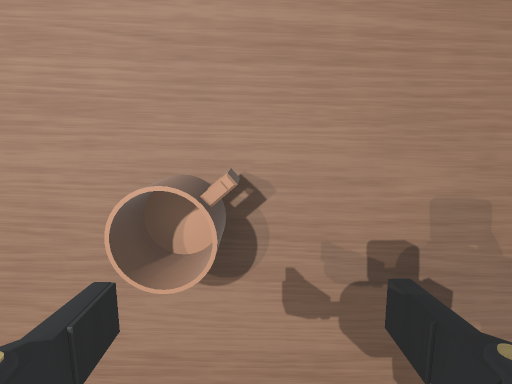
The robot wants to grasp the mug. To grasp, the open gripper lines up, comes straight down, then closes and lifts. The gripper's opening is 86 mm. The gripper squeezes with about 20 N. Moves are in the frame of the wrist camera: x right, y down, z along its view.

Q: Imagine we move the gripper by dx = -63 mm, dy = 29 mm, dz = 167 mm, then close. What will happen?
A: It slips out as the fingers close.

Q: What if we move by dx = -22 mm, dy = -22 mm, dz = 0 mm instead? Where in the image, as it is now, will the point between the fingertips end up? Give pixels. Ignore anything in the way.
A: [184, 235]

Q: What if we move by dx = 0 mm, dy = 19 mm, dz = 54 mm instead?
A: [253, 303]

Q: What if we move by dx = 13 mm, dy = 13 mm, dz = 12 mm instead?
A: [290, 329]

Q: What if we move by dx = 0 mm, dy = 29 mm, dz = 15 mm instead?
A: [253, 367]

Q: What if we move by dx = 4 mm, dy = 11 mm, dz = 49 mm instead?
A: [262, 289]

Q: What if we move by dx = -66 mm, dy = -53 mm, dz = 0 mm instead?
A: [46, 140]
